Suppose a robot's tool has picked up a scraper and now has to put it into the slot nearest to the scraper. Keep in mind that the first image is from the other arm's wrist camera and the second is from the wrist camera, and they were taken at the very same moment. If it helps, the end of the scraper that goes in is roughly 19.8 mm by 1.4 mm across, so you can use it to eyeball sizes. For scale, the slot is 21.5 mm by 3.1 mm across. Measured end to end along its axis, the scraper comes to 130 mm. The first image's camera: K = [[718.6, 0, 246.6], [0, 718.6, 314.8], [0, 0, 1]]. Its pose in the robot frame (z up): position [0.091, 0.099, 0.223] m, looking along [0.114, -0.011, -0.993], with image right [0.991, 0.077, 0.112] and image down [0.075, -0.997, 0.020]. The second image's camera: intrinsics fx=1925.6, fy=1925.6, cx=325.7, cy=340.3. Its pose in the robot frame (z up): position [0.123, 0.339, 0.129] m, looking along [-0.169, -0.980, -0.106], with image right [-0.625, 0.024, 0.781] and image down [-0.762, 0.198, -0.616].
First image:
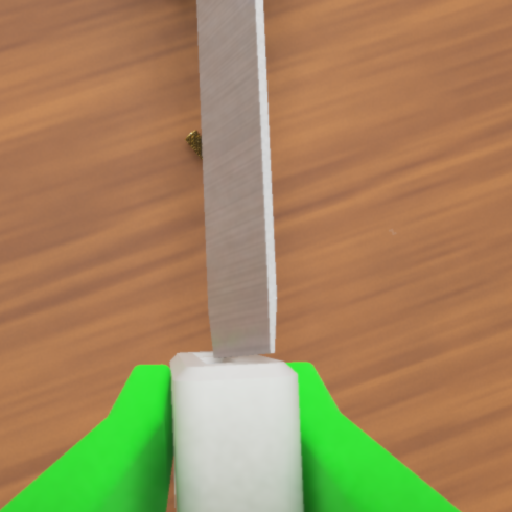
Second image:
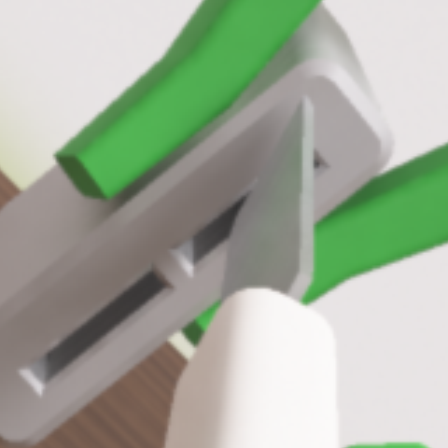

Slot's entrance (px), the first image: [216, 359]
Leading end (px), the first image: [242, 356]
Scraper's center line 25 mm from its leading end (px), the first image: [235, 198]
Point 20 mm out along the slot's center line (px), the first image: [211, 238]
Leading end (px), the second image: [272, 157]
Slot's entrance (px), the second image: [248, 208]
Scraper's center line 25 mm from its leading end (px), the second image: [267, 212]
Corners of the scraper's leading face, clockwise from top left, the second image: [303, 95], [308, 98], [241, 217], [237, 215]
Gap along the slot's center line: 0.7 mm
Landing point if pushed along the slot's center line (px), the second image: [272, 156]
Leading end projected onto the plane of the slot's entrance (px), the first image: [242, 360]

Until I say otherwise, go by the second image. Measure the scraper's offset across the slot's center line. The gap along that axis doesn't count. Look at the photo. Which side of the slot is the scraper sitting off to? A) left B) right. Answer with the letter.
B

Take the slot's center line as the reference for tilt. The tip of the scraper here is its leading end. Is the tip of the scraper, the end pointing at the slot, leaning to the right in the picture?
Yes

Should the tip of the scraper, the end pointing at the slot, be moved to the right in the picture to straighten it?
No

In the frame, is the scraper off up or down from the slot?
up

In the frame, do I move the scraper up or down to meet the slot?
down

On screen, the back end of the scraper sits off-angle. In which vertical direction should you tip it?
Up

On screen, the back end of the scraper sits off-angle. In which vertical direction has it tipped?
Down

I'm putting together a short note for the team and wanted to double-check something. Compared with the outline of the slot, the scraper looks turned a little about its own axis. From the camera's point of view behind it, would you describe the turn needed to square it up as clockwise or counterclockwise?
Clockwise

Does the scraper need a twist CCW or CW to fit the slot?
It needs a 23° twist CW.

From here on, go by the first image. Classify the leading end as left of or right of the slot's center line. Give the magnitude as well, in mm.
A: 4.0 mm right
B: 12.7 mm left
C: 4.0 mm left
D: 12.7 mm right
A
